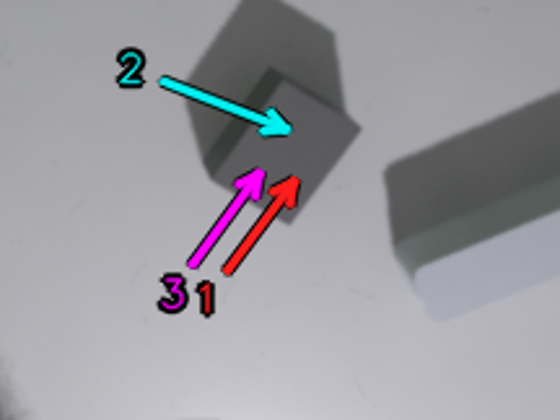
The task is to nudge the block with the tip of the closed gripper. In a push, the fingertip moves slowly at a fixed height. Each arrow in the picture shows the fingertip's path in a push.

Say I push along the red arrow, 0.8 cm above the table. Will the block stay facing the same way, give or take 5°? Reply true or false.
false
